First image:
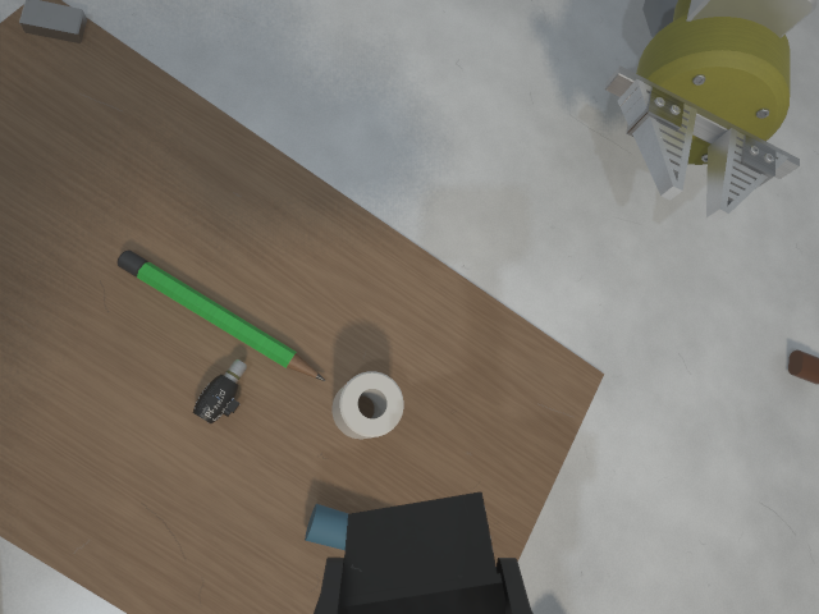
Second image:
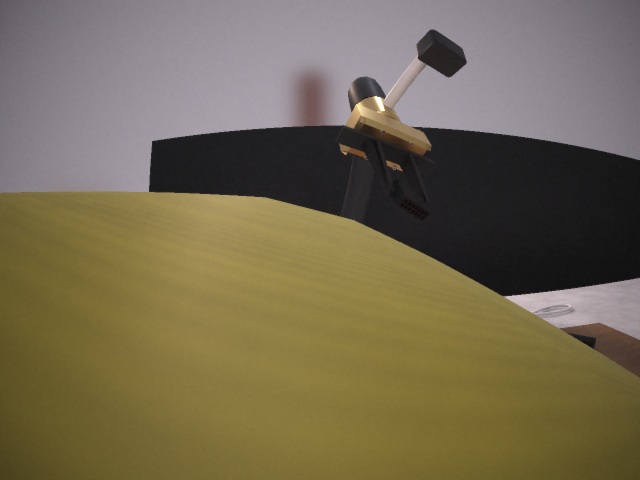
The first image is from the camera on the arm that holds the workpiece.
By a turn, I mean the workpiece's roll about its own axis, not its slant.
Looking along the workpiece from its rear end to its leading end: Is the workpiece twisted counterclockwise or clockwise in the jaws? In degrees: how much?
Counterclockwise, 13.1°
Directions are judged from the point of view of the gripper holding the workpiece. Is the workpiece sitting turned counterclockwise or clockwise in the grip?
Counterclockwise
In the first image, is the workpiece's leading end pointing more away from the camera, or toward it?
Away
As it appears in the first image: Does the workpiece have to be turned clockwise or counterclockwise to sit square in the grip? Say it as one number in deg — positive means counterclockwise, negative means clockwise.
-13.1
